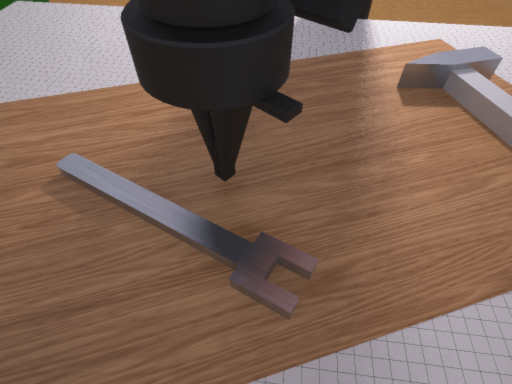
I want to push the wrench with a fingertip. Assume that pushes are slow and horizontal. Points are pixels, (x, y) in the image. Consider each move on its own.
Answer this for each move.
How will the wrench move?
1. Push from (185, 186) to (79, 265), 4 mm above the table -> It slides, and turns counterclockwise by about 35° (seen from above).
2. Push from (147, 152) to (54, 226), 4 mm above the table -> It slides, and turns counterclockwise by about 30° (seen from above).
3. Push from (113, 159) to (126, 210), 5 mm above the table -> It slides, and turns counterclockwise by about 15° (seen from above).
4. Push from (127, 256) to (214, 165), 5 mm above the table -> It slides, and turns clockwise by about 35° (seen from above).
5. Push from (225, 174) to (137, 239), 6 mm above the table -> It slides, and turns counterclockwise by about 15° (seen from above).
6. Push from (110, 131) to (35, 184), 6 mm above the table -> It slides, and turns counterclockwise by about 15° (seen from above).
